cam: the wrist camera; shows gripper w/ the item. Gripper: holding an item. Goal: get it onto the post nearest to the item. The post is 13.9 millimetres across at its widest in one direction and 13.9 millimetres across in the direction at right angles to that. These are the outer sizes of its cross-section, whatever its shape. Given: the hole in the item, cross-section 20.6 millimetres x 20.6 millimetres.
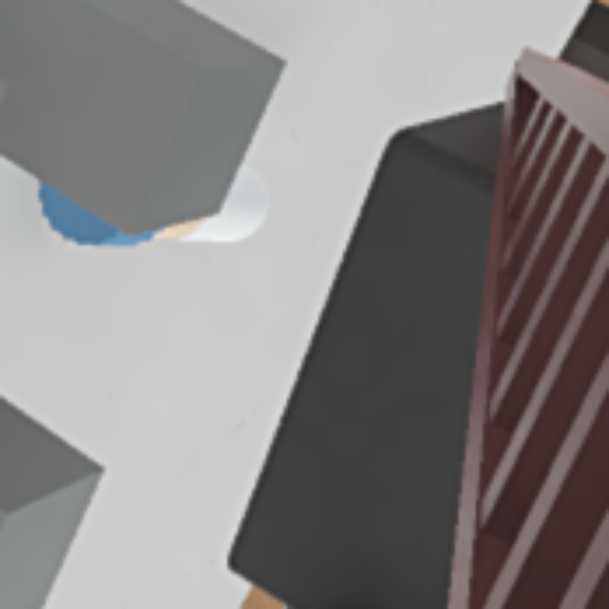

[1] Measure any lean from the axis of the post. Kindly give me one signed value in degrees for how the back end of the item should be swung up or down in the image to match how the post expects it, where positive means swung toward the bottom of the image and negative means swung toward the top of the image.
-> +3°

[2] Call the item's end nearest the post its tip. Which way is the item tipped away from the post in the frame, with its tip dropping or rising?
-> dropping

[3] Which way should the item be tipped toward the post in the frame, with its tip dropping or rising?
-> rising

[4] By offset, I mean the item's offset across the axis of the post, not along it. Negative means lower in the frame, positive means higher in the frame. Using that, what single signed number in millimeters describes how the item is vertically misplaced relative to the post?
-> -3 mm

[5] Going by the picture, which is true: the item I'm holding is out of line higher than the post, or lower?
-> lower

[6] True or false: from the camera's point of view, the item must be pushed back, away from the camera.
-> False
